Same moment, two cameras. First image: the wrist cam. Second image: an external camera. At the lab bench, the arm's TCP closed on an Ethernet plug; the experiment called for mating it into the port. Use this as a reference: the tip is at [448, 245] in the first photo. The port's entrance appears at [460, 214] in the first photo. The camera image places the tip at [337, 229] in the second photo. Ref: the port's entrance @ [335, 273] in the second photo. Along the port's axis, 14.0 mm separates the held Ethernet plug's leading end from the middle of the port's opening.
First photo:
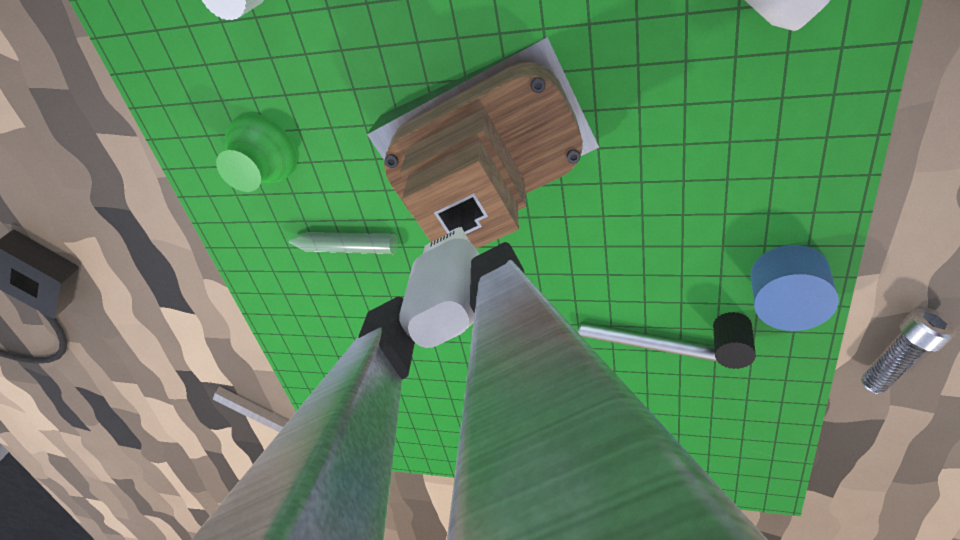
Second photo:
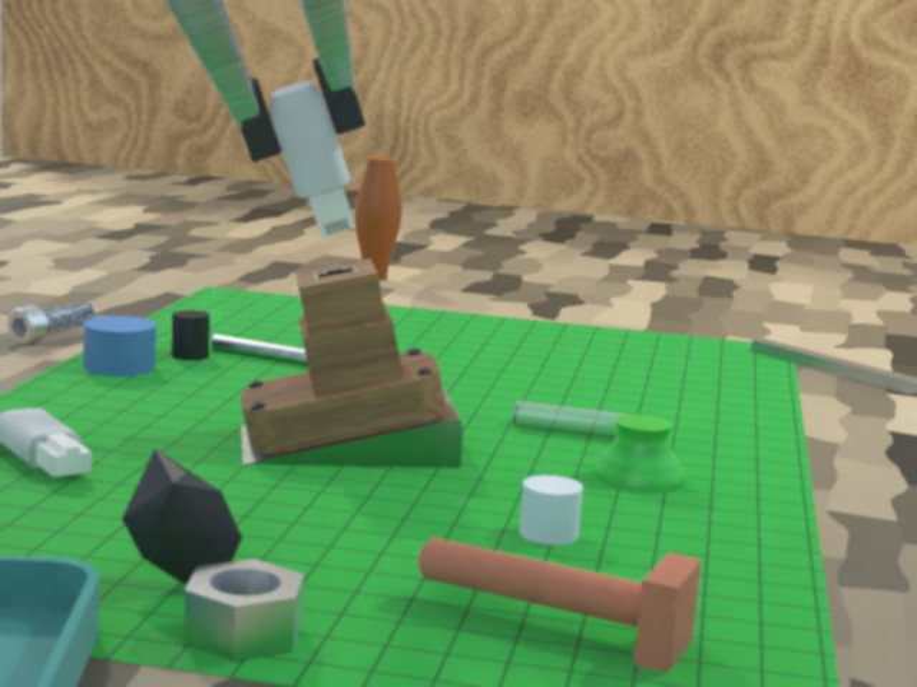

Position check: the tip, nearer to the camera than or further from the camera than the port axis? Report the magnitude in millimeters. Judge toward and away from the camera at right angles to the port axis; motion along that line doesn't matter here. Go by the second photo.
0.9 mm further
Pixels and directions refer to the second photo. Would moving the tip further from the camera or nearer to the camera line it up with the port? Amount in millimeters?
0.9 mm nearer
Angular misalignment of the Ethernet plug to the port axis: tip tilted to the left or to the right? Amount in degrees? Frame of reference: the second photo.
7.1 degrees right
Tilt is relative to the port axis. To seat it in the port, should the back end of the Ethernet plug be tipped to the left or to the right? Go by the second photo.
right
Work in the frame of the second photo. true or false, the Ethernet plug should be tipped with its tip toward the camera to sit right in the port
true
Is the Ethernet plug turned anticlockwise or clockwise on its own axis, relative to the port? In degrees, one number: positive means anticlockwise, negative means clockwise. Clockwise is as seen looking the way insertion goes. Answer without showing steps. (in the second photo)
0.0
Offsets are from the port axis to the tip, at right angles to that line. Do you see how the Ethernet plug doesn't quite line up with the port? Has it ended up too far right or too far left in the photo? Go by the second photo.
It's ended up too far right.
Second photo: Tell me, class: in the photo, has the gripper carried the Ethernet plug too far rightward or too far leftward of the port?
It has carried it too far rightward.
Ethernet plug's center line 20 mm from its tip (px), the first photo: [445, 272]
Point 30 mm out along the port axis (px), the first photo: [454, 271]
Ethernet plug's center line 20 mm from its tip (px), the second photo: [319, 173]
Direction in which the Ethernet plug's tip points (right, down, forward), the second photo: [0.26, 0.86, 0.43]
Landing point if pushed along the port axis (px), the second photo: [345, 270]
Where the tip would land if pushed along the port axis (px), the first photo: [452, 221]
